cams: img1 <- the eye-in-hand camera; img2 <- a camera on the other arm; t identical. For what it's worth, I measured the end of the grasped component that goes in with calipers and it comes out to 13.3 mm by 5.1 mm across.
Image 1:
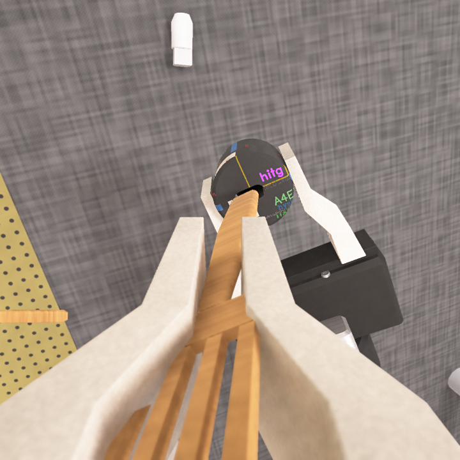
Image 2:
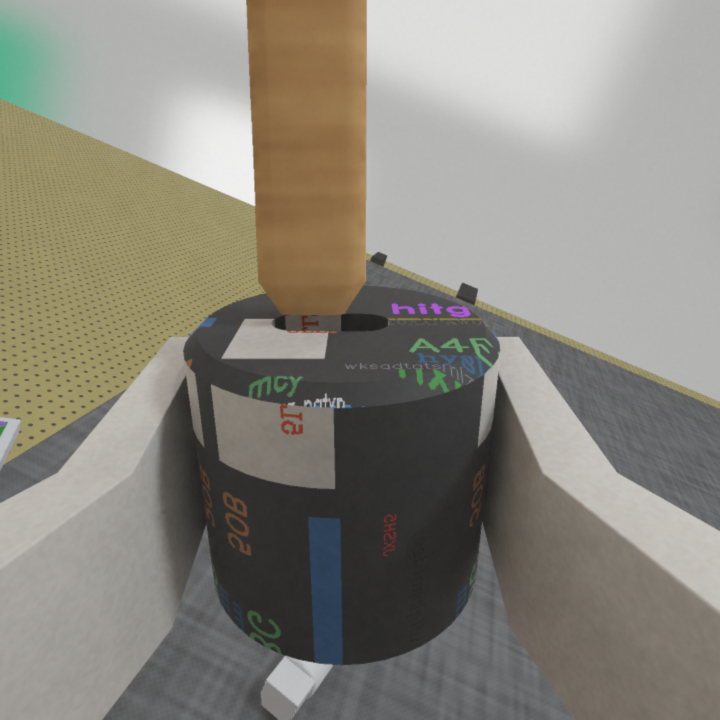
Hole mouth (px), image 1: [249, 194]
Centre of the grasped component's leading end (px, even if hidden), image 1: [245, 197]
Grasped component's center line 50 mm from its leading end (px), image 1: [237, 225]
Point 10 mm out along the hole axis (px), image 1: [250, 201]
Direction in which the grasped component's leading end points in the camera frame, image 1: [0.10, -0.28, 0.96]
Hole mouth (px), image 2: [330, 322]
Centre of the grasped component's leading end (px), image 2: [312, 313]
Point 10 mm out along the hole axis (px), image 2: [329, 242]
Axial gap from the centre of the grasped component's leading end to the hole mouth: 1 mm
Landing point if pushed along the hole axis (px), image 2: [313, 322]
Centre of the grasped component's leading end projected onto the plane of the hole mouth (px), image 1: [245, 196]
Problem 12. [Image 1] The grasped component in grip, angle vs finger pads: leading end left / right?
Right
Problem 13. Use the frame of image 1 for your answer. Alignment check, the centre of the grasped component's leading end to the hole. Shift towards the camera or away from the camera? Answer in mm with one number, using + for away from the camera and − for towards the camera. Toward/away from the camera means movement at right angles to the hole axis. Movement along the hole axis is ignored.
-1
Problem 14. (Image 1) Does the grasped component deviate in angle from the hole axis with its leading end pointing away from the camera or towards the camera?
Away
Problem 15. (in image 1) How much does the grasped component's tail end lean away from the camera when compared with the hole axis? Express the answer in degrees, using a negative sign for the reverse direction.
-8
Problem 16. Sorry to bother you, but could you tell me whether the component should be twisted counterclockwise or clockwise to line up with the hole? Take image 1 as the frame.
Clockwise
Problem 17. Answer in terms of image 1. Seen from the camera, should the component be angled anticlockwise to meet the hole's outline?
No
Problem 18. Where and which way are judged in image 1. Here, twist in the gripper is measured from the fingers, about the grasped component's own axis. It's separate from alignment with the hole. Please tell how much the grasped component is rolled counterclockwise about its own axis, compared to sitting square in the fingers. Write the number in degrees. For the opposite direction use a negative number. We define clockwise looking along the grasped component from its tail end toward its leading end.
26
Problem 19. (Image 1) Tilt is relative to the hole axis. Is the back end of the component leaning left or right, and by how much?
Left, 3°
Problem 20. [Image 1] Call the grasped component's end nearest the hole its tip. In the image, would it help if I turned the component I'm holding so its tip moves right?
No
